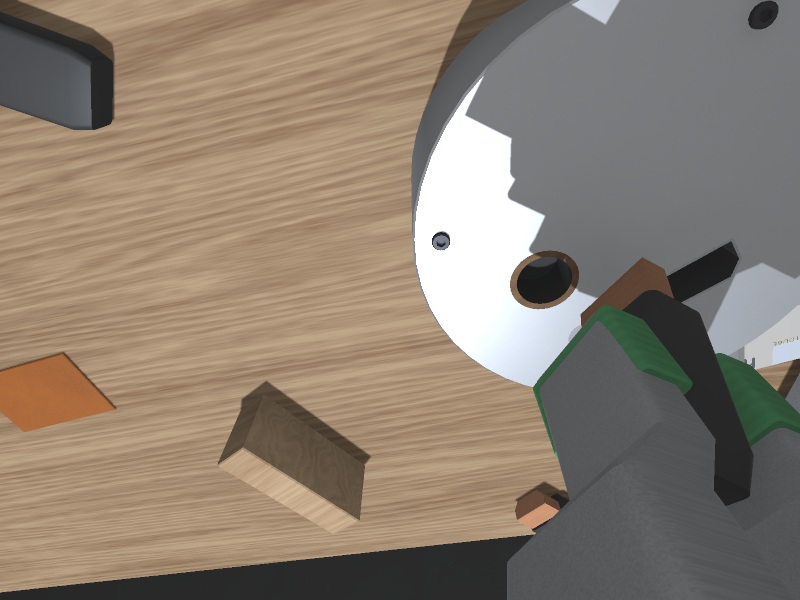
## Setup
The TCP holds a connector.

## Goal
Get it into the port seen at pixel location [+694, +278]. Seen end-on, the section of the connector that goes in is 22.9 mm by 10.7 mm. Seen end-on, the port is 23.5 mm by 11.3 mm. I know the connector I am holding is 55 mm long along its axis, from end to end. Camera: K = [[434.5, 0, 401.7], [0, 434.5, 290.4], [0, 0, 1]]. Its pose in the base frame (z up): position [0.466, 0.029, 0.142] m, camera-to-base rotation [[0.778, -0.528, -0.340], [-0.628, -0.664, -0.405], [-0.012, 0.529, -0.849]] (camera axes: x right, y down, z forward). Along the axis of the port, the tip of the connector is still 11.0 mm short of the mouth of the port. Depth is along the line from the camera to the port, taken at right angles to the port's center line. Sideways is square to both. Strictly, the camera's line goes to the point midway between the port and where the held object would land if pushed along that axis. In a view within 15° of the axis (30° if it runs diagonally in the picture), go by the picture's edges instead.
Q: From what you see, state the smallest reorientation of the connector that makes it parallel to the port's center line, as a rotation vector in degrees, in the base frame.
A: [3, 16, 0]
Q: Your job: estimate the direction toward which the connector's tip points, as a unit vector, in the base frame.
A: [0.28, -0.05, -0.96]
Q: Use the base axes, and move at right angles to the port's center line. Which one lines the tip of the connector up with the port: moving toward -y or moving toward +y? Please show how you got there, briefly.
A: Move to the right ≈ 15.3 mm, along [0.99, 0.17, 0.00]
Move further from the camera ≈ 18.7 mm, along [0.17, -0.99, 0.00]
y: 15.3 × 0.17 + 18.7 × -0.99 = -15.9 mm
Answer: -y
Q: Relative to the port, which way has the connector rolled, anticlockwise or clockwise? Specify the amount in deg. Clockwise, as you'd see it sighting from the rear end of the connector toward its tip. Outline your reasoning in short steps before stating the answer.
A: Across its tip, its midline runs from (596, 322) to (660, 266)
Matched to the port, that would run from (583, 311) to (674, 279)
So it's rolled about 27° anticlockwise
Answer: anticlockwise, 27°
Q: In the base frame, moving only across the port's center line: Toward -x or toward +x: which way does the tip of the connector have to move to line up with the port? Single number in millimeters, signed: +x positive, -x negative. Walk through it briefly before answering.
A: Move to the right ≈ 15.3 mm, along [0.99, 0.17, 0.00]
Move further from the camera ≈ 18.7 mm, along [0.17, -0.99, 0.00]
x: 15.3 × 0.99 + 18.7 × 0.17 = 18.3 mm
Answer: 18.3
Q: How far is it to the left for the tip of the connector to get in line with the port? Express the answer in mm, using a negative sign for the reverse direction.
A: -15.3
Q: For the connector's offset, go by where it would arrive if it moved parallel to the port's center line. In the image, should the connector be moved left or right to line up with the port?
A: Right
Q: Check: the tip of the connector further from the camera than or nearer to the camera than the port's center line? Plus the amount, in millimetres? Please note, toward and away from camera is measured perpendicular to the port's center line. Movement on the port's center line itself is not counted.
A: nearer, 18.7 mm
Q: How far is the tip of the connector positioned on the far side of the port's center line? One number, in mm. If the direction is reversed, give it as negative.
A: -18.7
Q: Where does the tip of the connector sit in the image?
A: (626, 296)
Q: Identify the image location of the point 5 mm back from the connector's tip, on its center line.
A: (629, 308)
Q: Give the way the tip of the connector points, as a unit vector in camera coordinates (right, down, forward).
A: [0.26, -0.62, 0.74]
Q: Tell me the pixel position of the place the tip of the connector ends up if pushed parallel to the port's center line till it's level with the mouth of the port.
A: (610, 275)
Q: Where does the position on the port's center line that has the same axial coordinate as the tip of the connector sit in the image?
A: (718, 299)
